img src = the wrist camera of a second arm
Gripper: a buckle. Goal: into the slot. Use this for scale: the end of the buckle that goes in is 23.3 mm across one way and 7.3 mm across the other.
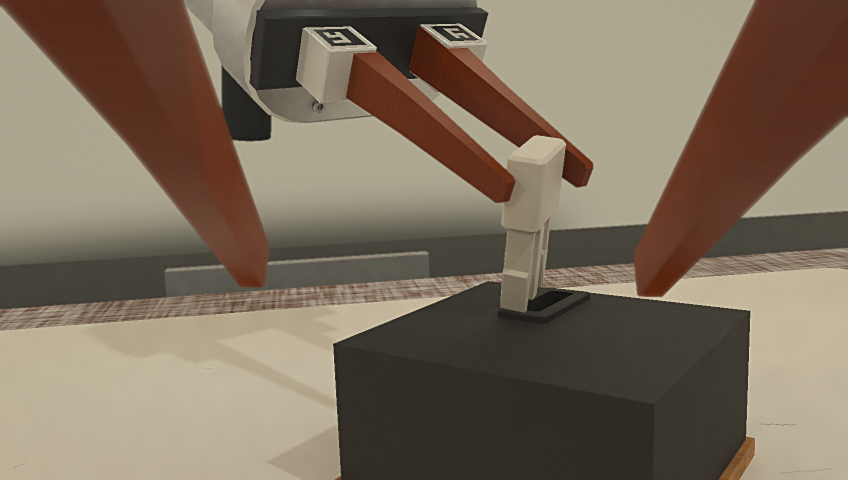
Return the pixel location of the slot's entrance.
(545, 300)

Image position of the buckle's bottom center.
(522, 295)

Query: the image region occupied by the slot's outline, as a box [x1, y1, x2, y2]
[513, 290, 575, 311]

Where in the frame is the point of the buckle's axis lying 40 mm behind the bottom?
(536, 161)

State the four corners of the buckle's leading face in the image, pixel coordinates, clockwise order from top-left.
(519, 279), (543, 284), (524, 312), (499, 307)

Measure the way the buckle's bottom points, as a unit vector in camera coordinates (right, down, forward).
[-0.05, 0.93, 0.36]

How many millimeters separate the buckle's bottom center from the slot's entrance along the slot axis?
2.2 mm

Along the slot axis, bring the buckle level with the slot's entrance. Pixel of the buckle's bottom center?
(522, 303)

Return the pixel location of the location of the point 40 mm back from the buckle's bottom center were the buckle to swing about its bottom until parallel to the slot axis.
(519, 156)

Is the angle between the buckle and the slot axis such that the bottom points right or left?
Left

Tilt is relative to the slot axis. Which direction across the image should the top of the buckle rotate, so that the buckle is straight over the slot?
Left

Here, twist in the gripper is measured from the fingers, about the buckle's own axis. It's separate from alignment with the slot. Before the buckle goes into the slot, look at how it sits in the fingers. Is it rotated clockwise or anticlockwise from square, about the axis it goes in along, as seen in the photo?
It's rotated anticlockwise from square.

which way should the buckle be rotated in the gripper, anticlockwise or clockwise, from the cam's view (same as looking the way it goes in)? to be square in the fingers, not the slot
clockwise

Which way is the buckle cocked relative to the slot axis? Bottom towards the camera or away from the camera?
Away

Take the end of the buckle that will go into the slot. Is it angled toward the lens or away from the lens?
Away from the lens

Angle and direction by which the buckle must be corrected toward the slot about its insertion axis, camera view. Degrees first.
13° clockwise

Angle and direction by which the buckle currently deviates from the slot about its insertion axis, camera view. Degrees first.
13° counterclockwise

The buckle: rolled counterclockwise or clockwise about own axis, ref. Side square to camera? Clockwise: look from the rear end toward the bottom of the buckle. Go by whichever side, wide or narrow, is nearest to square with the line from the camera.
Clockwise

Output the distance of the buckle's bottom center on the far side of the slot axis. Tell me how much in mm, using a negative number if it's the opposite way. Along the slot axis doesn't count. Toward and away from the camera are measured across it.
-2.7

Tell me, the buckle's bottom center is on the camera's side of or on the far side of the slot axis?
Camera's side
